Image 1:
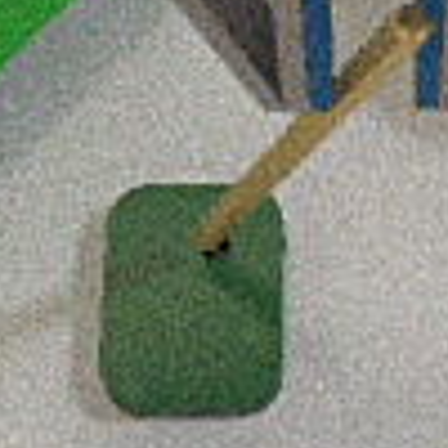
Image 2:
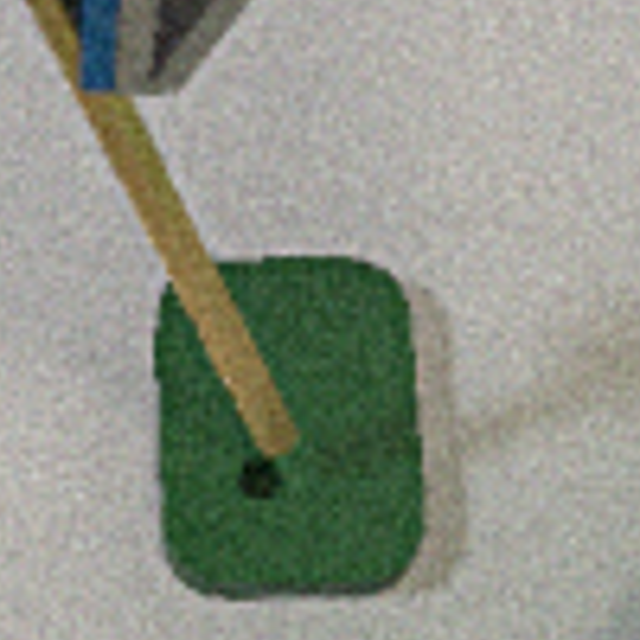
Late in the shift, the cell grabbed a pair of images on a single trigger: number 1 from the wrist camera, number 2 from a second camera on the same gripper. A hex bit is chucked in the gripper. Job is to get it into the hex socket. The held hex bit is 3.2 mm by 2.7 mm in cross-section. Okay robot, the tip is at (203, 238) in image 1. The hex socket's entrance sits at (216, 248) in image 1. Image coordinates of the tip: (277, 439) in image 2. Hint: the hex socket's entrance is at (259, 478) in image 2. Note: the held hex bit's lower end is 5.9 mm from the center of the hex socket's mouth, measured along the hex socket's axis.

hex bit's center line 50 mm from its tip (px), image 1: (330, 108)
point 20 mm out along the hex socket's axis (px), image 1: (201, 175)
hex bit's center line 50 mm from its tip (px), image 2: (84, 60)
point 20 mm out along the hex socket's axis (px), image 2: (281, 388)
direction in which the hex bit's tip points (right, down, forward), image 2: [0.28, 0.55, 0.79]
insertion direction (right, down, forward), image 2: [-0.01, 0.45, 0.89]
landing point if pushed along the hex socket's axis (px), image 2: (270, 464)
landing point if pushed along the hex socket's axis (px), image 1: (208, 258)
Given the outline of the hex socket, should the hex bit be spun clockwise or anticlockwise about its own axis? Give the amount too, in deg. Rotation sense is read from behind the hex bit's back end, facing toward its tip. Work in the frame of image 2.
Hard to tell from this view: somewhere between 28 degrees clockwise and 8 degrees anticlockwise. I'd look again from closer, or from another side.
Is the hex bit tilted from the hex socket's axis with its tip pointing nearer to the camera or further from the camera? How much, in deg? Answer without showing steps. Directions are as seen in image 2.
nearer, 4 degrees
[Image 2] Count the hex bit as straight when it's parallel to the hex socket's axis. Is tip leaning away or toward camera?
toward
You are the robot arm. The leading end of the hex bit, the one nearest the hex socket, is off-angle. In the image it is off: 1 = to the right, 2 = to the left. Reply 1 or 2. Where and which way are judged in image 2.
1
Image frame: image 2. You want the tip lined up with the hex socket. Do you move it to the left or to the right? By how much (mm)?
left, 0.5 mm
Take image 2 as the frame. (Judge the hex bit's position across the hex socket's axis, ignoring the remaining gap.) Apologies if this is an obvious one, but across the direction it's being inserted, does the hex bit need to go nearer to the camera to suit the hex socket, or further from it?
nearer
